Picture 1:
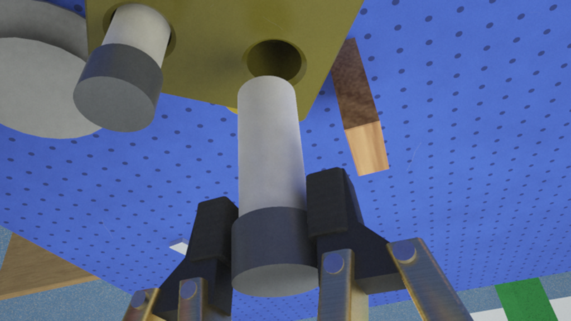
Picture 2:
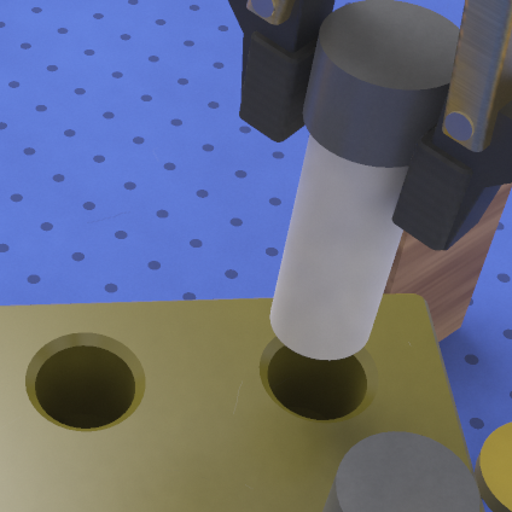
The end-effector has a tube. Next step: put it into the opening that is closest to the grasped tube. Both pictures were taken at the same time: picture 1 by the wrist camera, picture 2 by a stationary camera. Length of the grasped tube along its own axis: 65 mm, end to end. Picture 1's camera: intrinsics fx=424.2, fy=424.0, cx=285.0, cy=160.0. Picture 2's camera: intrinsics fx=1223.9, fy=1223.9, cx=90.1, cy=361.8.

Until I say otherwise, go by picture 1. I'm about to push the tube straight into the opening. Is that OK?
Not yet. Tilt the tube's back end 4 degrees left and 2 degrees toward the camera, pivoting on its leading end. Shift the tube 2.4 mm right and 5.1 mm away from the camera. Then push it straight in.
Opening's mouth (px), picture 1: (274, 66)
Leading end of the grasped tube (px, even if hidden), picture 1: (266, 95)
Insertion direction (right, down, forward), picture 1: [0.00, -0.79, 0.62]
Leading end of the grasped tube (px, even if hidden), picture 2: (319, 325)
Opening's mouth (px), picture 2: (318, 372)
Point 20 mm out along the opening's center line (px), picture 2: (336, 314)
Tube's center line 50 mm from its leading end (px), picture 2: (374, 120)
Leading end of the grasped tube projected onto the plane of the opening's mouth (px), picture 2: (301, 387)
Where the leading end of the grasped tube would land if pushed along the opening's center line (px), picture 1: (267, 54)
